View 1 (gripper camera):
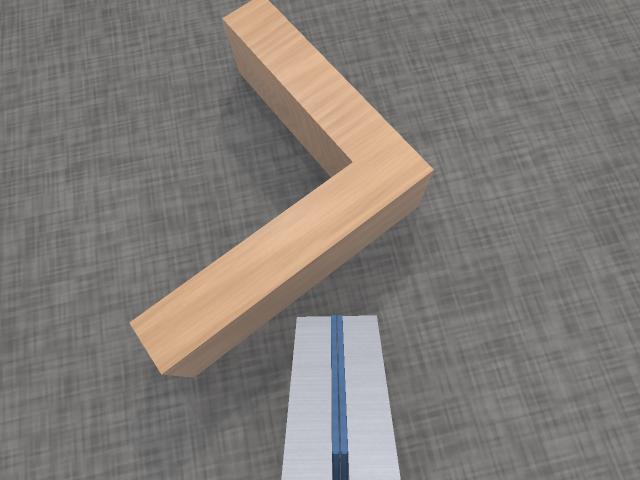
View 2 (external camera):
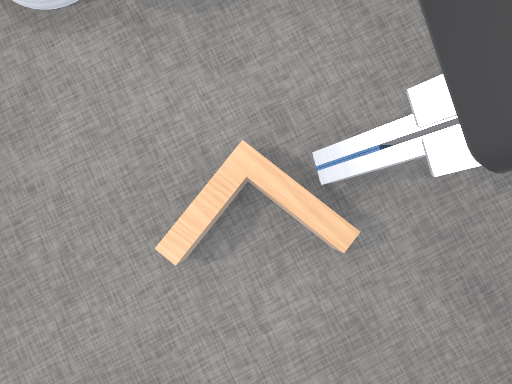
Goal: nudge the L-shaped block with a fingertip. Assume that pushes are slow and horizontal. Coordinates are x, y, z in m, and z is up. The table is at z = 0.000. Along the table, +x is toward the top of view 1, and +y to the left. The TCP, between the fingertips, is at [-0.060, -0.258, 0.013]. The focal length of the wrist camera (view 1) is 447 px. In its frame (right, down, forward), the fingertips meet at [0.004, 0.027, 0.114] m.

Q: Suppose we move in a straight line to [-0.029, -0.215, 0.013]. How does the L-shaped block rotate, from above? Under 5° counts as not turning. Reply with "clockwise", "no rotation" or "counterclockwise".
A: clockwise

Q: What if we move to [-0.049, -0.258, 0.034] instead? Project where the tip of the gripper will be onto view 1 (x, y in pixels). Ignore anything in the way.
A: [336, 288]

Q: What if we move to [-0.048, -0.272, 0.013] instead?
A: [388, 301]
